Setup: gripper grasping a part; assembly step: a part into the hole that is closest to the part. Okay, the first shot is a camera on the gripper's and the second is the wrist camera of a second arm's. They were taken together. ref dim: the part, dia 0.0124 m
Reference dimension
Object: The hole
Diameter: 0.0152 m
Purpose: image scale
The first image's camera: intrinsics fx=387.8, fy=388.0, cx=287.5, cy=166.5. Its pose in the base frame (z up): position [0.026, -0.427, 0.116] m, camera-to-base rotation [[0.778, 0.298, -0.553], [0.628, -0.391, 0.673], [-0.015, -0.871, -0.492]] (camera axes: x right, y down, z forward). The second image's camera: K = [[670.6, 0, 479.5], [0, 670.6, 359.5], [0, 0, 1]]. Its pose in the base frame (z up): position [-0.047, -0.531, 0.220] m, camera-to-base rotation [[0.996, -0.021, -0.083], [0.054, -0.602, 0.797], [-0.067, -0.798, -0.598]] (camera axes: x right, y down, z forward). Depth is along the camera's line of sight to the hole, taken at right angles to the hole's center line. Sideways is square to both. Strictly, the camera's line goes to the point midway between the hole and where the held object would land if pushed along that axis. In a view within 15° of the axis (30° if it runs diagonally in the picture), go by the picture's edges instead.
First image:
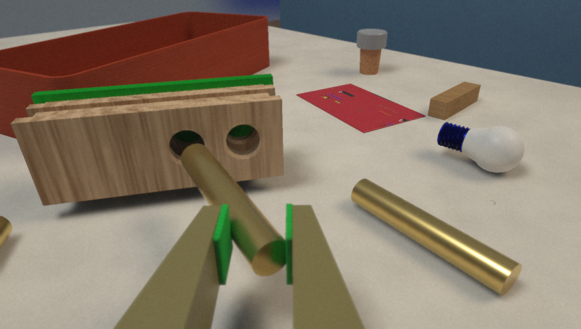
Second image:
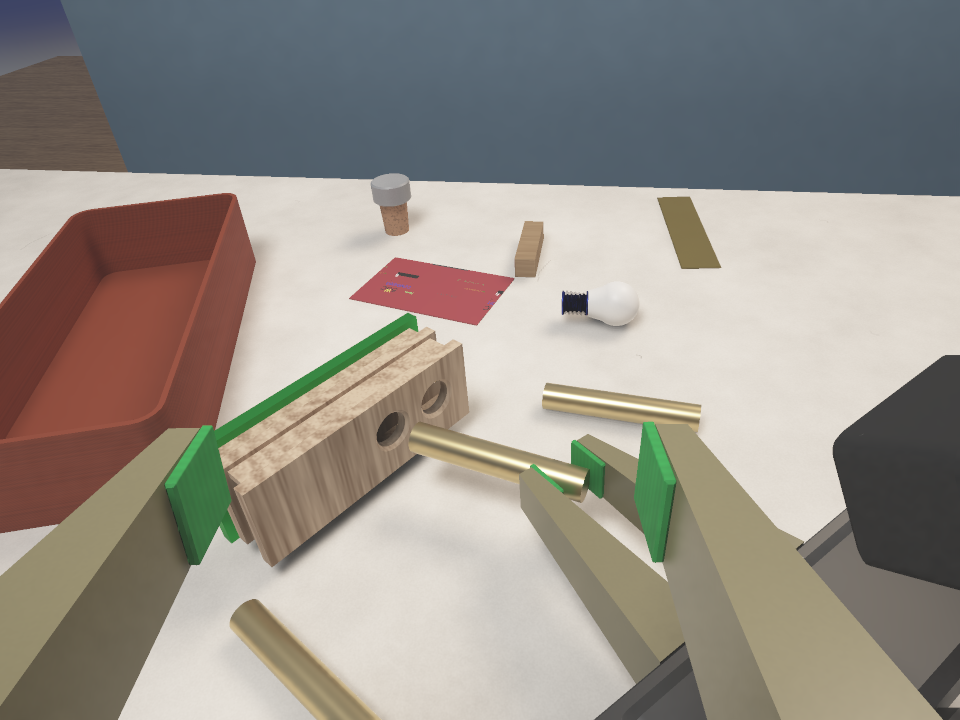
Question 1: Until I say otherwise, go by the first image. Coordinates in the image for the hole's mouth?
[187, 147]
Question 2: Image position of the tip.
[195, 157]
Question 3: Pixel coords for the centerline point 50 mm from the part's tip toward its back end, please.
[244, 222]
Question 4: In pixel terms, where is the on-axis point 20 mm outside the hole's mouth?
[186, 169]
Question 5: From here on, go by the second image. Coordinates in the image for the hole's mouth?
[393, 430]
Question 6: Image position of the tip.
[416, 436]
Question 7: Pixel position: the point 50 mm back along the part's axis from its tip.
[536, 471]
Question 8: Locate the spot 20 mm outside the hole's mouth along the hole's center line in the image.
[428, 452]
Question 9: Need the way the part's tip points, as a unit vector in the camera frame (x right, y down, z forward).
[-0.91, -0.21, 0.37]
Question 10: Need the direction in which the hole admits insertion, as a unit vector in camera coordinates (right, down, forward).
[-0.75, -0.36, 0.56]
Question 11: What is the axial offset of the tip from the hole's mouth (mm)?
9.7 mm
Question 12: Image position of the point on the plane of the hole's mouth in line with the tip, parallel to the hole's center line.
[399, 426]
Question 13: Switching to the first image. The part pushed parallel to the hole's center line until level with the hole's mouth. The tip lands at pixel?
[195, 147]
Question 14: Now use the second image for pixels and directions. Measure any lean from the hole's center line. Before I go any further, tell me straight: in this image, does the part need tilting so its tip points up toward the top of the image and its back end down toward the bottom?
Yes
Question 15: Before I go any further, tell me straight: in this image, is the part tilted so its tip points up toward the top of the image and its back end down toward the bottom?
No
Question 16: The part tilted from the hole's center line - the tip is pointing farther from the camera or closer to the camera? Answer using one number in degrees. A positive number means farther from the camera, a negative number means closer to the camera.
-10.0
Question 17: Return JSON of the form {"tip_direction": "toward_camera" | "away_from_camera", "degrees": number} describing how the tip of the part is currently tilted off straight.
{"tip_direction": "toward_camera", "degrees": 10.0}
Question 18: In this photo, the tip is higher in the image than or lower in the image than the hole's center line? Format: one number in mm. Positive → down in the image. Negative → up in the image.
-2.7
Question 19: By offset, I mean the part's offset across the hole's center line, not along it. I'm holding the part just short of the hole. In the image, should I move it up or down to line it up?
down
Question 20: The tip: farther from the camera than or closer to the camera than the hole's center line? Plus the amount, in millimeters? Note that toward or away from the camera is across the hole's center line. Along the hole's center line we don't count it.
Farther, 2.2 mm
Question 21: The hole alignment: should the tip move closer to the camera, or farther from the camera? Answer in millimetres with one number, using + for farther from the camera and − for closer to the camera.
-2.2
